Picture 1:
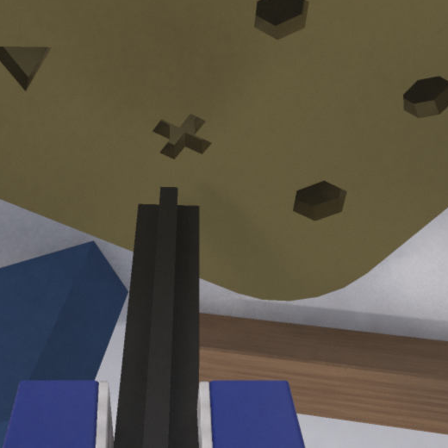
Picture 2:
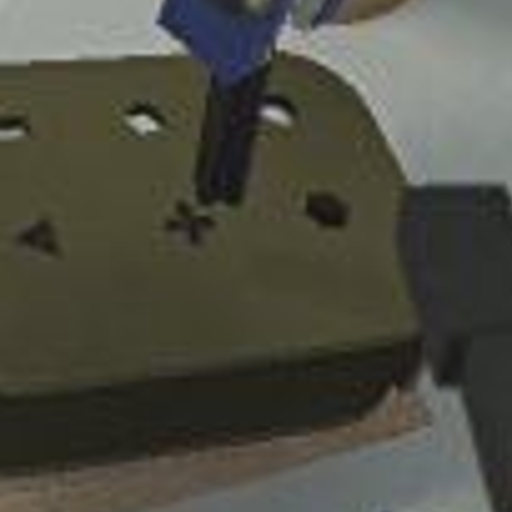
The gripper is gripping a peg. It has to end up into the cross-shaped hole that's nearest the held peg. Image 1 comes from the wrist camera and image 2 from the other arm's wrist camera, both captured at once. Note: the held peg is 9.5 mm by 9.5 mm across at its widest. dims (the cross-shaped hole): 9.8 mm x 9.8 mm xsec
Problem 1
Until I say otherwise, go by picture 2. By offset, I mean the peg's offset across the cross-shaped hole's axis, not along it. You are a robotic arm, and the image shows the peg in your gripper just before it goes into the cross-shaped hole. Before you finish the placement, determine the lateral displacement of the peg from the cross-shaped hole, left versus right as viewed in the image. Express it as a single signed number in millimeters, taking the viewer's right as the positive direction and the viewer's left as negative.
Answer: +2.4 mm

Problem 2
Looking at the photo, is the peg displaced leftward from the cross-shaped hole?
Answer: No

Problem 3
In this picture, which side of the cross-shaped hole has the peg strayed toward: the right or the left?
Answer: It has strayed toward the right.

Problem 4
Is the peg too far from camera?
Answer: No

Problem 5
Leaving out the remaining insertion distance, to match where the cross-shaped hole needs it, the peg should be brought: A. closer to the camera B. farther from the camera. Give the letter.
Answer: B

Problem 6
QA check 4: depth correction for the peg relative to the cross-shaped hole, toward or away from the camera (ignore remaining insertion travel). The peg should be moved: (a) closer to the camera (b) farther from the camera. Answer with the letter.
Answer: b

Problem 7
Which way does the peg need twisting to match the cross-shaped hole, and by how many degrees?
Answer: Clockwise, 30°

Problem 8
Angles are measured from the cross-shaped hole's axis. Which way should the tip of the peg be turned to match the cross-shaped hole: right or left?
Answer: Left

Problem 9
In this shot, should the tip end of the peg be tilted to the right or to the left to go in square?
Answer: It should be tilted to the left.

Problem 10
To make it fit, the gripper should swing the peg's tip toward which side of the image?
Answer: Left

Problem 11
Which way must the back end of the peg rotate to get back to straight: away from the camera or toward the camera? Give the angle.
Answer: Toward the camera, 2°

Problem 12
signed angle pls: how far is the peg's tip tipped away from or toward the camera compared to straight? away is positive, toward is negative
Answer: -2°
